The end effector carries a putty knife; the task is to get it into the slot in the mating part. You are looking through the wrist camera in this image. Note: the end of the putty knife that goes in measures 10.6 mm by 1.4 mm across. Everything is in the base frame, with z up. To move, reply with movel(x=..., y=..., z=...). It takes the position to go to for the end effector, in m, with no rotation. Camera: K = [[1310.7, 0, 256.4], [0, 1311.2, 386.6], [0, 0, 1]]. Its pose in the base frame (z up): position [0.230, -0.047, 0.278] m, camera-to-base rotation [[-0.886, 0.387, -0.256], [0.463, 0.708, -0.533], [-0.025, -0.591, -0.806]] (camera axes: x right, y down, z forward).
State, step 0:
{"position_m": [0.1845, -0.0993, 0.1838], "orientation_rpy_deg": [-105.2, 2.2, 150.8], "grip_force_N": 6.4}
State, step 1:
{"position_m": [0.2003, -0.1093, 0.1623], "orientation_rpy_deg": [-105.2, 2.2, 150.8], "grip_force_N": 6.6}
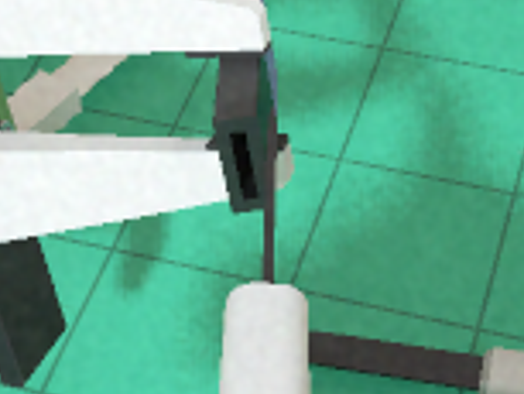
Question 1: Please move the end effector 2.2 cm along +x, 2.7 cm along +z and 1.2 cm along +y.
movel(x=0.2223, y=-0.0973, z=0.1893)
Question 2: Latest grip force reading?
6.6 N
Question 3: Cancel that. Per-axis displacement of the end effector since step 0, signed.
[0.0158, -0.0100, -0.0215]
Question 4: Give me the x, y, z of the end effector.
[0.2003, -0.1093, 0.1623]
